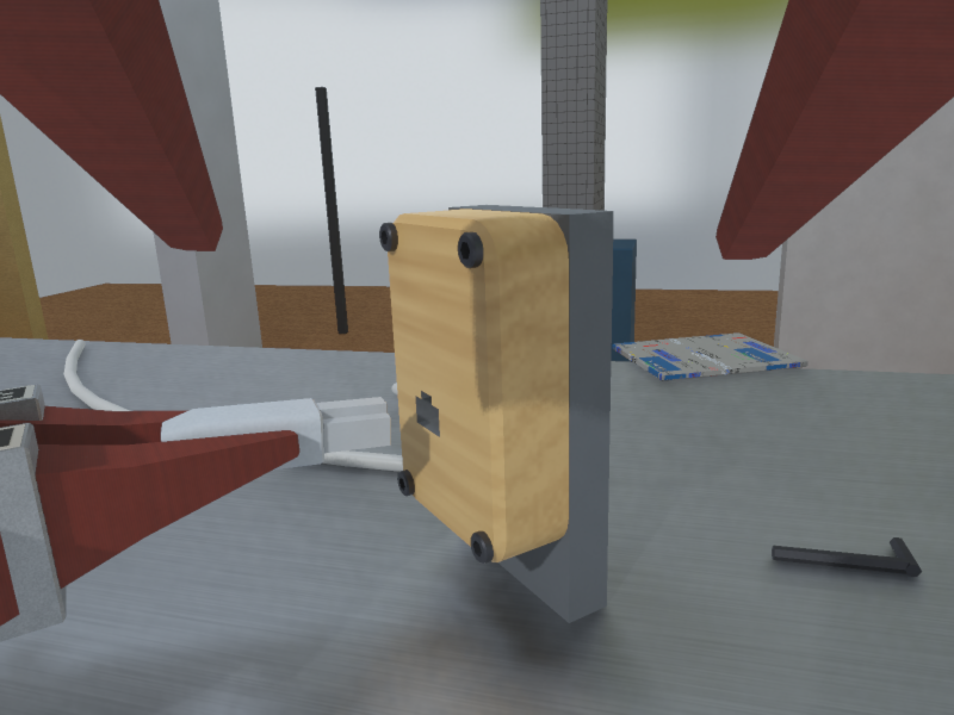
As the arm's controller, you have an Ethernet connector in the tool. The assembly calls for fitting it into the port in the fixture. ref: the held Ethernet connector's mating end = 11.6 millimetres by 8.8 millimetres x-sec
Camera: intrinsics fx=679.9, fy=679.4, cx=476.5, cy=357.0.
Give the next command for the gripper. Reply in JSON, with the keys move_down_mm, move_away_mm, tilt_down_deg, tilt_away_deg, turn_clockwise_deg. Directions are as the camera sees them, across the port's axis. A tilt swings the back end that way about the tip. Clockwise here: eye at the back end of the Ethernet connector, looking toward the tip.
{"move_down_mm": 0.7, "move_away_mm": 2.4, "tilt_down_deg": 7, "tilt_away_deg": -7, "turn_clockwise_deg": 0}
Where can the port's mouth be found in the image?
(427, 415)
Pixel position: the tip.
(384, 422)
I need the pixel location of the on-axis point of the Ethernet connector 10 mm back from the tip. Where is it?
(341, 427)
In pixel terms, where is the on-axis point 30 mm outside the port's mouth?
(305, 444)
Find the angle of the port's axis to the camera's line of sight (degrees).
65.8
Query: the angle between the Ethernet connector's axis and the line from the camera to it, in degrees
76.5
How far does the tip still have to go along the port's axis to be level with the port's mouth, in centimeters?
1.2 cm
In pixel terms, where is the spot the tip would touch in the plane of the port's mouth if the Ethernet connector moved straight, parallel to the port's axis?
(430, 412)
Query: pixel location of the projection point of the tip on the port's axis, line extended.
(382, 426)
